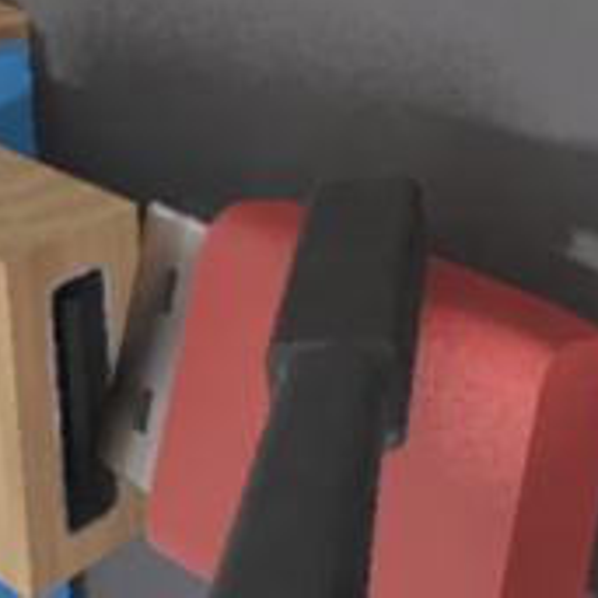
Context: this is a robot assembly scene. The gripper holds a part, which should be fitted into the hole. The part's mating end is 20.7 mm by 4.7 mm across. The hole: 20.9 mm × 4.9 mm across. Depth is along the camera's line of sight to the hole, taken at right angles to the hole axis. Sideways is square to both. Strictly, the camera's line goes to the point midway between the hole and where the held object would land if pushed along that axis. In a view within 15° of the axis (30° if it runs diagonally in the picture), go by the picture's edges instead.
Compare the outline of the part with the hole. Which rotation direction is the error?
Clockwise

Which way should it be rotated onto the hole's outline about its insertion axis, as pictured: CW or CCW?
CCW

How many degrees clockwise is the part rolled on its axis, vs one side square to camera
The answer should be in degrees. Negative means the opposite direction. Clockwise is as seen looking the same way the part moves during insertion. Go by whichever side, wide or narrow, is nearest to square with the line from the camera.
-24

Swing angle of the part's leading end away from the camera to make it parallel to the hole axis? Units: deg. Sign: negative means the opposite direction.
0

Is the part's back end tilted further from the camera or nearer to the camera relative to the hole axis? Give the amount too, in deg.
0 deg

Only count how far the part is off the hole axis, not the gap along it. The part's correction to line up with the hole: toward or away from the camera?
Toward

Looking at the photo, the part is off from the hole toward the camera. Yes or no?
No

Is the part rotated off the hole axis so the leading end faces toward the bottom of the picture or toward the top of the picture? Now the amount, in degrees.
0 deg

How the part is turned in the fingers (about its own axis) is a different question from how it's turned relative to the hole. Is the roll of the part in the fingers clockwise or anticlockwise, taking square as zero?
Clockwise
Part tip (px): (142, 329)
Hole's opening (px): (85, 400)
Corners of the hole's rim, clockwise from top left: (48, 289), (102, 262), (118, 505), (67, 537)
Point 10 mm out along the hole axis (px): (169, 447)

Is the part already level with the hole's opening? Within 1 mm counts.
Yes
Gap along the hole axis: 0.2 mm
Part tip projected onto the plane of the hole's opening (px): (141, 328)
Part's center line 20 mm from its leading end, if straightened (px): (321, 417)
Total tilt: 0 deg
